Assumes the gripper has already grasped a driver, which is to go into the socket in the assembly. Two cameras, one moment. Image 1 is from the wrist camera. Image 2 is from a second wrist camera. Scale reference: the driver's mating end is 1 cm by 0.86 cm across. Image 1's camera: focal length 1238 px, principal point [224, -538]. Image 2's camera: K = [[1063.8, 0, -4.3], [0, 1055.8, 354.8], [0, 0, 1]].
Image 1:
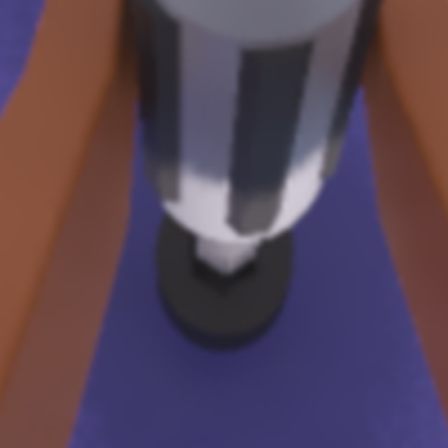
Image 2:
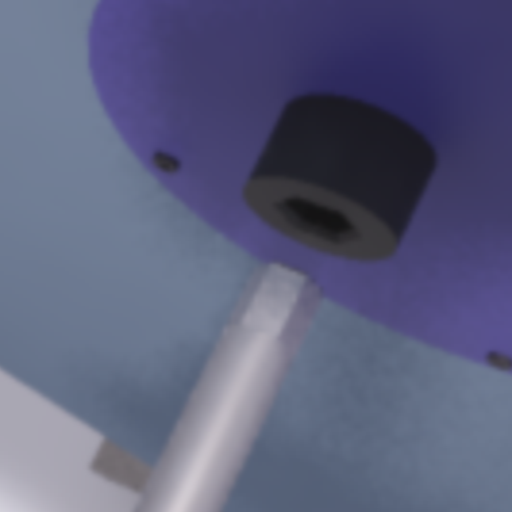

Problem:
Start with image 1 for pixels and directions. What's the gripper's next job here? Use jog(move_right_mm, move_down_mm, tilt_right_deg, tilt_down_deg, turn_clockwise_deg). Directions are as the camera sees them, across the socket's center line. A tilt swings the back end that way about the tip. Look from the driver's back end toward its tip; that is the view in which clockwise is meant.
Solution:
jog(0.1, -0.2, 0, 0, 0)
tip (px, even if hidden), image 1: [226, 236]
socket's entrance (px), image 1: [224, 250]
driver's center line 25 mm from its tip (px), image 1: [230, 186]
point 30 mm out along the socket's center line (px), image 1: [231, 193]
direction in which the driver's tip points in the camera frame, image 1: [-0.03, 0.72, 0.70]
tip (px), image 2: [291, 276]
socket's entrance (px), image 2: [317, 220]
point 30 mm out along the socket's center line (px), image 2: [221, 414]
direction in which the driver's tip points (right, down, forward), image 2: [0.46, -0.88, 0.13]
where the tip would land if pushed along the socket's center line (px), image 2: [318, 220]
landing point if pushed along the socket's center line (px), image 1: [224, 252]
